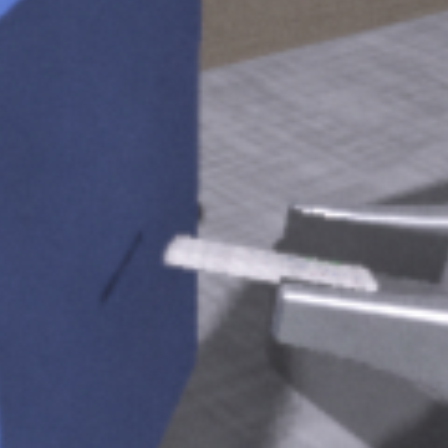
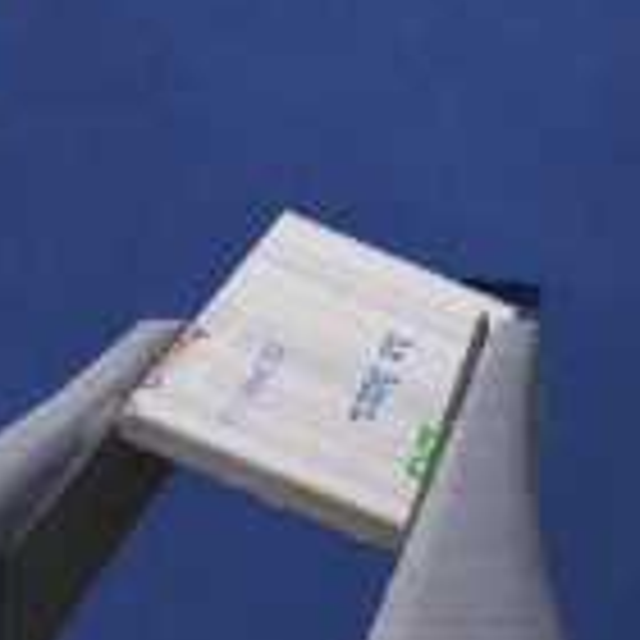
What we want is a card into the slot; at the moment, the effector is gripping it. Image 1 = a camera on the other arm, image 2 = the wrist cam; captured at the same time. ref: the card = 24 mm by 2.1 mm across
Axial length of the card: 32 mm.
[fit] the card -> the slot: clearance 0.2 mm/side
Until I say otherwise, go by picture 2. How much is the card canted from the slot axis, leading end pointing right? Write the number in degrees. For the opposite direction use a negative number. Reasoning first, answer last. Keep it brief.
Leading end at [397, 268]
30 mm back along its center line: [289, 471]
If it were straight, that would be at [236, 416]
The difference has a component of 52.6 px right
At about 13.45 px/mm, that's 52.6 / 13.45 = 3.9 mm
Its back end leans asin(3.9 / 30) = 7° that way, so its leading end points left
Final answer: -7
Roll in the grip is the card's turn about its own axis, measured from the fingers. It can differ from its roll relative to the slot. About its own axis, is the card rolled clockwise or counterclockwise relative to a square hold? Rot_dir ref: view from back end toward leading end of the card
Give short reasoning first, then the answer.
Across its leading end, its midline runs from [282, 220] to [512, 317]
Square in the fingers, that would run from [272, 268] to [522, 268]
So it's rolled about 23° clockwise
Final answer: Clockwise
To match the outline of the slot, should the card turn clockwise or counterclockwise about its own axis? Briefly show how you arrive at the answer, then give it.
Across its leading end, its midline runs from [282, 220] to [512, 317]
Matched to the slot, that would run from [272, 268] to [522, 268]
So it's rolled about 23° clockwise
Final answer: Counterclockwise
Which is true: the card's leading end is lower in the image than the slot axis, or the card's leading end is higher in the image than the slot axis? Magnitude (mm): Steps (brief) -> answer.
Leading end at [397, 268], slot at [426, 289]
Gap along the axis ≈ 8.3 mm
Pushed straight in, it lands at [427, 241]
Its miss has a component of 48.2 px up in the image
Scale that way ≈ 10.18 px/mm
Offset = 48.2 / 10.18 = 4.7 mm
Final answer: Higher, 4.7 mm
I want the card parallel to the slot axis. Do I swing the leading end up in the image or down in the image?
Down
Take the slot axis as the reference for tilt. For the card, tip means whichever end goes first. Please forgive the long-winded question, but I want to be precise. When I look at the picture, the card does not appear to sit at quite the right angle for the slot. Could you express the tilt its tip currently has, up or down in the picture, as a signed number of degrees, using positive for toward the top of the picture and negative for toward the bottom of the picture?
+7°
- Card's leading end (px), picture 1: [171, 248]
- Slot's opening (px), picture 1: [121, 268]
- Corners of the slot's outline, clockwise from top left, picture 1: [141, 228], [141, 241], [99, 311], [99, 297]
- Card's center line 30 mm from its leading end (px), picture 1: [358, 280]
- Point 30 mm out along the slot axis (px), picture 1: [305, 292]
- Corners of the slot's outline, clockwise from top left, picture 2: [315, 270], [542, 283], [541, 308], [314, 295]
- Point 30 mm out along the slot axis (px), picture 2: [289, 430]
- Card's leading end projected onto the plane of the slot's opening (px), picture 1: [120, 242]
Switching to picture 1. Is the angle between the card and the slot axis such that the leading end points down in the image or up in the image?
Up
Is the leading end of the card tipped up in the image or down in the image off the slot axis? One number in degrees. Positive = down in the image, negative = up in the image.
-2
